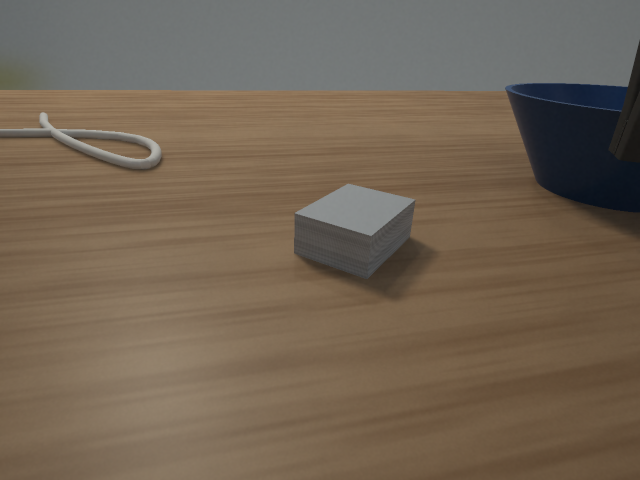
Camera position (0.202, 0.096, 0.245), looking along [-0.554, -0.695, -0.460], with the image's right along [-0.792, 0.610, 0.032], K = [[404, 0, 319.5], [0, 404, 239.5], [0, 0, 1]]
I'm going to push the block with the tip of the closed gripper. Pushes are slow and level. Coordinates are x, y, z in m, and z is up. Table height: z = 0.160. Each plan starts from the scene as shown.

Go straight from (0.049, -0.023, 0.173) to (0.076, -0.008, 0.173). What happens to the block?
It slides, and turns clockwise by about 30° (seen from above).

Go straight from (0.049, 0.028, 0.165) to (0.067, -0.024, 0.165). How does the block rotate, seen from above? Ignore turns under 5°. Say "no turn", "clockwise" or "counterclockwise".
counterclockwise

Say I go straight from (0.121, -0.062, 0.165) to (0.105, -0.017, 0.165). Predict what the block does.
It slides, and turns counterclockwise by about 30° (seen from above).

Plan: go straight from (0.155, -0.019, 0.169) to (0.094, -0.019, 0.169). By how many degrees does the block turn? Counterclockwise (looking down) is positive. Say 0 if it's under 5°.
0

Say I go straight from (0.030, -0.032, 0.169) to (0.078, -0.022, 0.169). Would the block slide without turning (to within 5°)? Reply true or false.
true
